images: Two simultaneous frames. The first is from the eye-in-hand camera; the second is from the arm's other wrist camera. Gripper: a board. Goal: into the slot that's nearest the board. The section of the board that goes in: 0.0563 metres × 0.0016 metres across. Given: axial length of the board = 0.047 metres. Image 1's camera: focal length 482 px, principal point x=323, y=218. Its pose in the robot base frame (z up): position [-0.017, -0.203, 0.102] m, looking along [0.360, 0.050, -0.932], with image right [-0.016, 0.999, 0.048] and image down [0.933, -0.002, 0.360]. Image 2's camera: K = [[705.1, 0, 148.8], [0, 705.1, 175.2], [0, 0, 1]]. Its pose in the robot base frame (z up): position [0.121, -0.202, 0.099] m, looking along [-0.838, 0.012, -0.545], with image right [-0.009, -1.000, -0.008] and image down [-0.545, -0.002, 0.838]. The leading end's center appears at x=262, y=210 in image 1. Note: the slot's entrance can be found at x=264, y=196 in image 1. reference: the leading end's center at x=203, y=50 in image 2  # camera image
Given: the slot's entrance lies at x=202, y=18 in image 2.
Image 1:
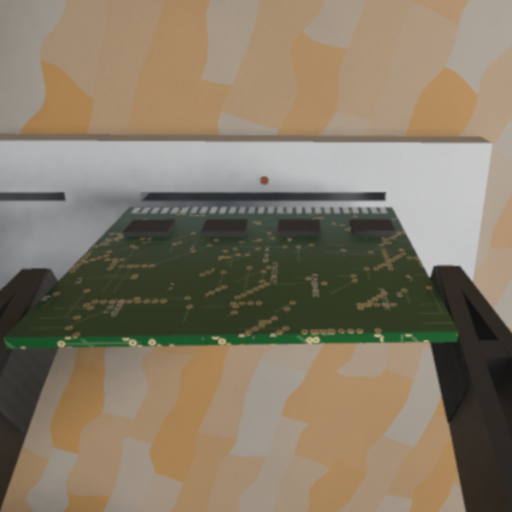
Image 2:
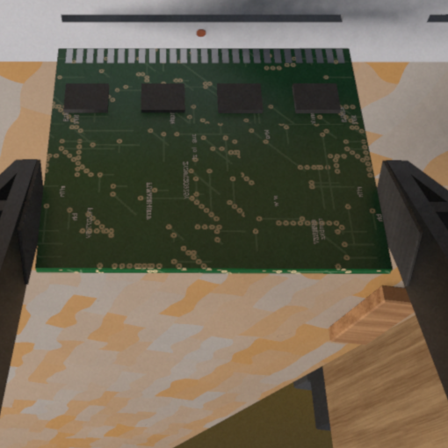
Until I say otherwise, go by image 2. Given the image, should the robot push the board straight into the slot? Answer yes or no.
Yes. It's lined up and straight, so push it straight in.

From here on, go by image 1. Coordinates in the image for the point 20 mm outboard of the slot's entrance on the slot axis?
x=258, y=228

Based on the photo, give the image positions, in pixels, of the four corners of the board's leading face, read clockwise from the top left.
x=133, y=206, x=388, y=206, x=387, y=213, x=134, y=213

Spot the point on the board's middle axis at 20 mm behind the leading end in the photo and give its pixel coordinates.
x=254, y=249

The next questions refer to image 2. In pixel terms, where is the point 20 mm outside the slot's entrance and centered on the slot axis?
x=205, y=95

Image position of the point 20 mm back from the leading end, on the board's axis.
x=206, y=132

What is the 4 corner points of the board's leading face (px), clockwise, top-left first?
x=62, y=47, x=344, y=47, x=343, y=53, x=63, y=53

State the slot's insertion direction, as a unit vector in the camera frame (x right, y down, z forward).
[0.01, -0.84, 0.55]

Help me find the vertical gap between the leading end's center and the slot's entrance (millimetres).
8.9 mm

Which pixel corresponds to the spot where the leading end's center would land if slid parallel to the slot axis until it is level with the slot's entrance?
x=201, y=17

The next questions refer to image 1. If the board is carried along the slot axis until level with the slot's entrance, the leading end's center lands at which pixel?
x=265, y=197
